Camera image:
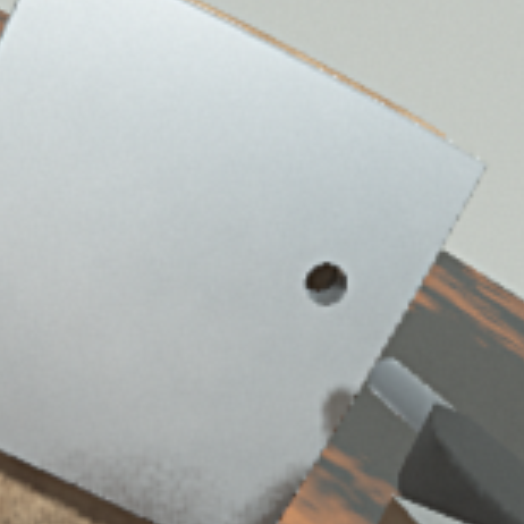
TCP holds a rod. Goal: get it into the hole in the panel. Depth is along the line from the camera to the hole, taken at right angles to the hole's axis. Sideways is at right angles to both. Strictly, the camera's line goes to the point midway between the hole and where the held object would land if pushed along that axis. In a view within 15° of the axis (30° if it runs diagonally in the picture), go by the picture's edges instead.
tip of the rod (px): (385, 376)
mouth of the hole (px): (326, 284)
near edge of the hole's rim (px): (315, 265)
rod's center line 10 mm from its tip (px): (419, 406)
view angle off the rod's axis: 31°
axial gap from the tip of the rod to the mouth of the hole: 1.88 cm
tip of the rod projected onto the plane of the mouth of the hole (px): (358, 329)

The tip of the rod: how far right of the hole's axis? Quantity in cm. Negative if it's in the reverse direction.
0.06

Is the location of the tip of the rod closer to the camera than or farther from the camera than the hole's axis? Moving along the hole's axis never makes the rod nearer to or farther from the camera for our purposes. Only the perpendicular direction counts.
farther
